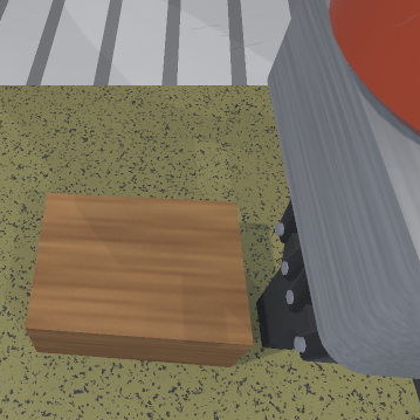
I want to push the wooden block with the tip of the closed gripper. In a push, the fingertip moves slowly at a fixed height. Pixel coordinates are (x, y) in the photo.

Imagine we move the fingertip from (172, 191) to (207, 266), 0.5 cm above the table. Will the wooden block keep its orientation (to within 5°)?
No
